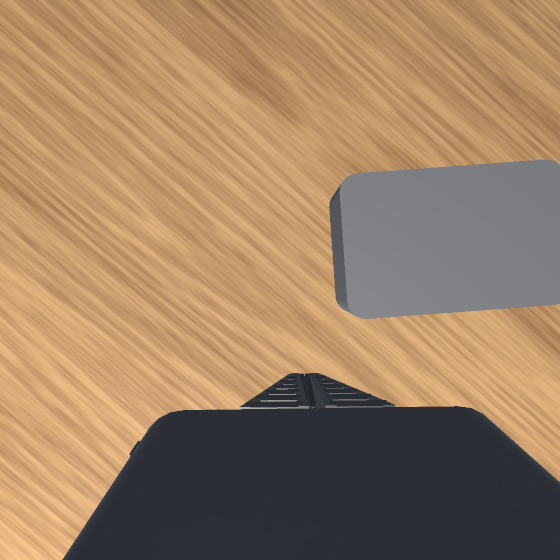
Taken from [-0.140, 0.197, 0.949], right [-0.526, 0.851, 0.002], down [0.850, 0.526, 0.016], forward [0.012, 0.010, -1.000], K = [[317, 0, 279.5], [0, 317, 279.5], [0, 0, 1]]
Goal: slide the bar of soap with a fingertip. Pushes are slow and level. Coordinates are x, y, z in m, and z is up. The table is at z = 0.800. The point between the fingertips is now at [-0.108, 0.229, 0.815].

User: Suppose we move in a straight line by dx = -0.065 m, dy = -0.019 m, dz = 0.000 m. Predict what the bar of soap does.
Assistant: It slides, and turns clockwise by about 30° (seen from above).

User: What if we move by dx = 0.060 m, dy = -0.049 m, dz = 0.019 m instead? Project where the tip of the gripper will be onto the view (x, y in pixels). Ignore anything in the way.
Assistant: [108, 465]

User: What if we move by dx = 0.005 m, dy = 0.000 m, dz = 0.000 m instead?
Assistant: [297, 390]

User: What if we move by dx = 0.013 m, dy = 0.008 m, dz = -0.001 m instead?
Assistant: [303, 413]
